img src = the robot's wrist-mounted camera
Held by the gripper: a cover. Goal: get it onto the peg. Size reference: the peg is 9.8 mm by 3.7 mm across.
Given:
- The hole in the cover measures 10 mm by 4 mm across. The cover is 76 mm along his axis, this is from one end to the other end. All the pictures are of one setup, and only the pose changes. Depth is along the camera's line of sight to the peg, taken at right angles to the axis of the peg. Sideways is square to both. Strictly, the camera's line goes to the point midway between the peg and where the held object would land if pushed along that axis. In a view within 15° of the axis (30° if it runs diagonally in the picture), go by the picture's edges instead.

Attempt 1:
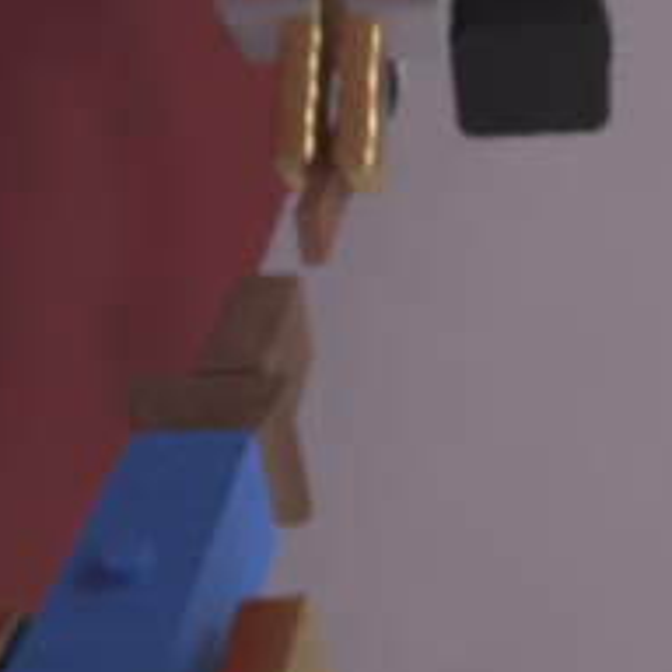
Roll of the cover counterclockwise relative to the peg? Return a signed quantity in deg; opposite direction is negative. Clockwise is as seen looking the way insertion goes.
0

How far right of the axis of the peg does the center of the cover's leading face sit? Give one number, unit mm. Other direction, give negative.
0

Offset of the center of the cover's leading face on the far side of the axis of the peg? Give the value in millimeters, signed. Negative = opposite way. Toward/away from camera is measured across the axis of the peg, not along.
0
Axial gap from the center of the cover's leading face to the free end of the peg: 22 mm

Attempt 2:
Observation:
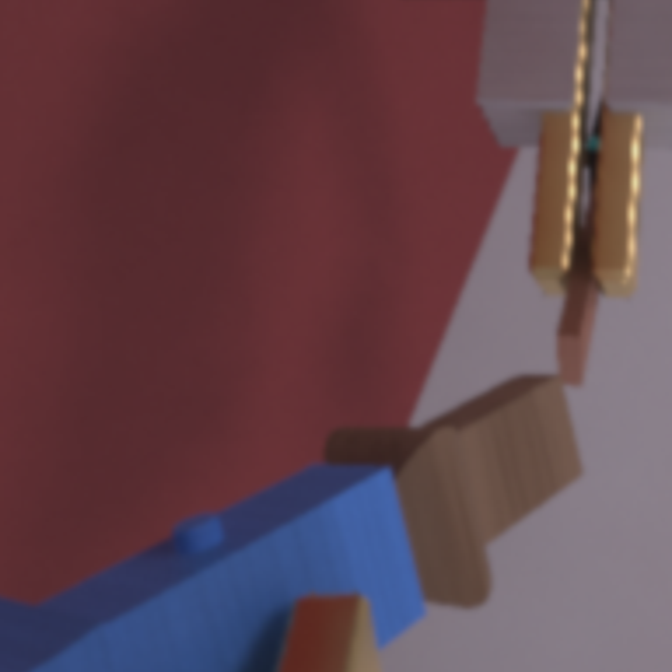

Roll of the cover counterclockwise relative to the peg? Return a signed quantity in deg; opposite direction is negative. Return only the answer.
19

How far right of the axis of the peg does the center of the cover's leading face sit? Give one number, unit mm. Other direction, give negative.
-1

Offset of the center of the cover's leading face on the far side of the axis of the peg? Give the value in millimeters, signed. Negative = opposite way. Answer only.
-4
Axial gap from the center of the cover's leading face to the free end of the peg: 18 mm

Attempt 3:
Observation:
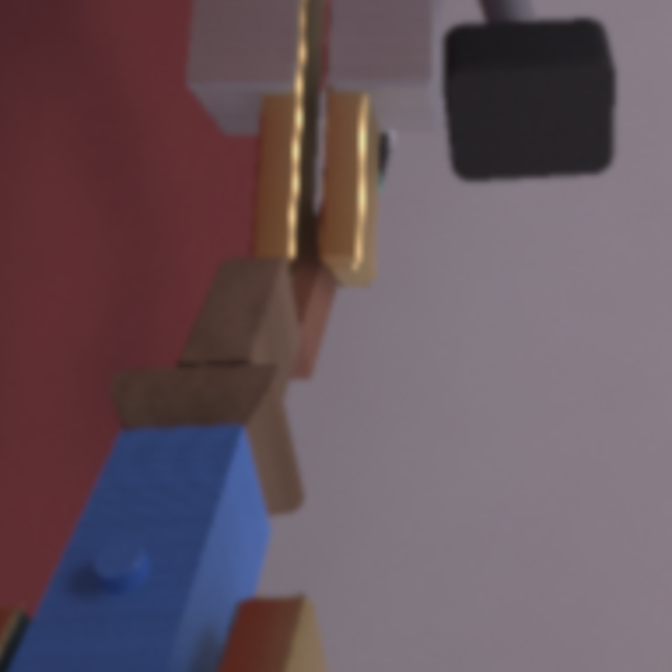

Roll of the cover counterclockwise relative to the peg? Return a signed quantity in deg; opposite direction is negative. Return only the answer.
0

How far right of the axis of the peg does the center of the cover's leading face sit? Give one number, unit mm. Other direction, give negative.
-6

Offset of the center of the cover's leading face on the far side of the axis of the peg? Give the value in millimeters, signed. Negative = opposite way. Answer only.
-9
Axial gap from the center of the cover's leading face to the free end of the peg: 2 mm

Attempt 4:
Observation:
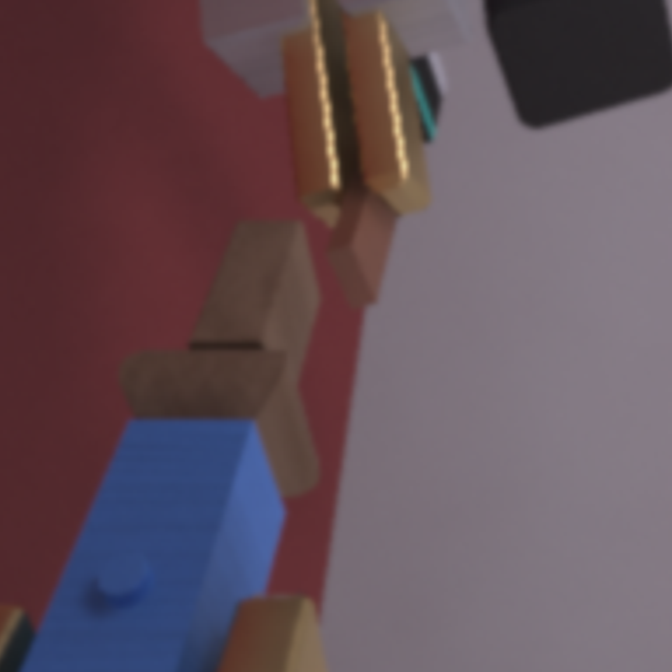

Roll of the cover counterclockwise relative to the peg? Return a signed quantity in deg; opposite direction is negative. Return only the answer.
-14

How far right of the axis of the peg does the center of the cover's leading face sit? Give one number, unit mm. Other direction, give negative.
-10

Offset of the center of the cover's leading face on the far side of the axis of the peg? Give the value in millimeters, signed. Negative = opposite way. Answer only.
0
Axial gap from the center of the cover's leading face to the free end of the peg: 2 mm

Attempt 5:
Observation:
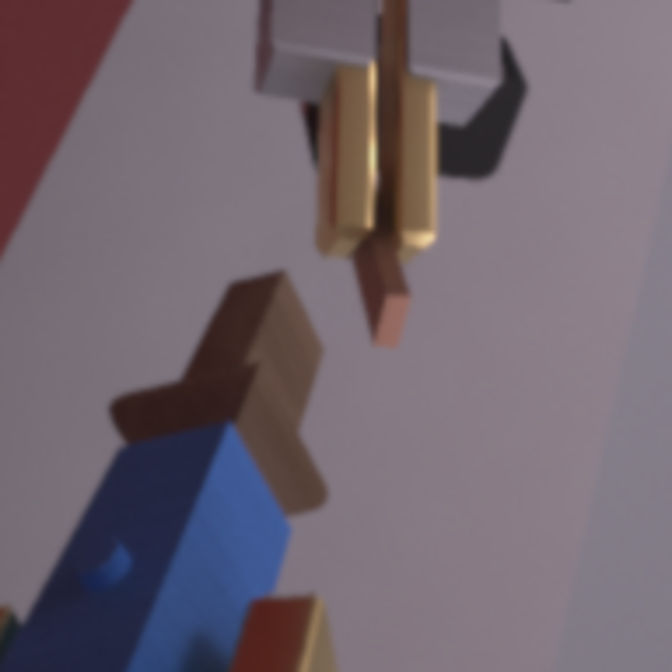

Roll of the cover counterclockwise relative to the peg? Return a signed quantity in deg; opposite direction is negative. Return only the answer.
32

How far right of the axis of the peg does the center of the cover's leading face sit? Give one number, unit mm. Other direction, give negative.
-16

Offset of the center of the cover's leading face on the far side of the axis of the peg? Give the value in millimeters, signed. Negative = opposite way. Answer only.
-8
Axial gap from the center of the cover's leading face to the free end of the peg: 4 mm
